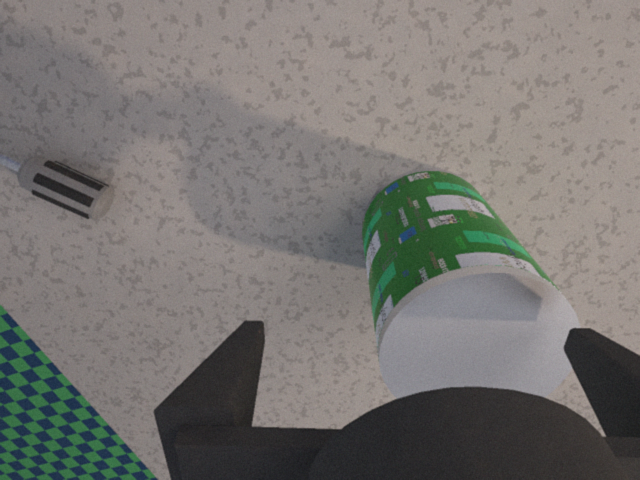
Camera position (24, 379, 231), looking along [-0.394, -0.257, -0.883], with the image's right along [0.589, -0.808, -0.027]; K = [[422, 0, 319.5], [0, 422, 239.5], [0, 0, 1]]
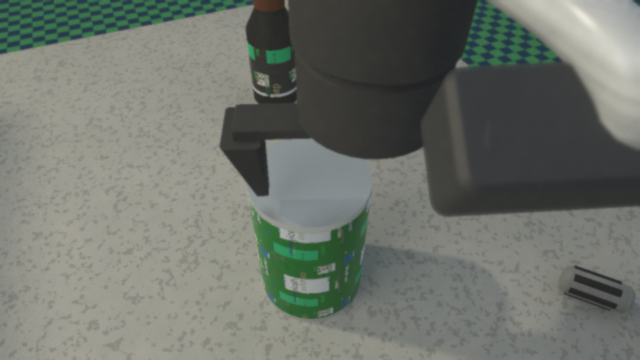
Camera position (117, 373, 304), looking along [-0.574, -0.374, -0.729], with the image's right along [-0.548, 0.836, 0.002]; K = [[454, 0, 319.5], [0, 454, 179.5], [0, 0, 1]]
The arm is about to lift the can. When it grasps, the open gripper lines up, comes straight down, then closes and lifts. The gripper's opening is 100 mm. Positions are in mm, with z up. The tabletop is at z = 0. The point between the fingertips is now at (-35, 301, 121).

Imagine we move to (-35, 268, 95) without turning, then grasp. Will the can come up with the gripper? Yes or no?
Yes

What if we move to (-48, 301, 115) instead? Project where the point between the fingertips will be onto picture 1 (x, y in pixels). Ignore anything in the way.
(386, 345)

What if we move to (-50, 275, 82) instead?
(419, 325)

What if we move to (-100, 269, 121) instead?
(364, 468)
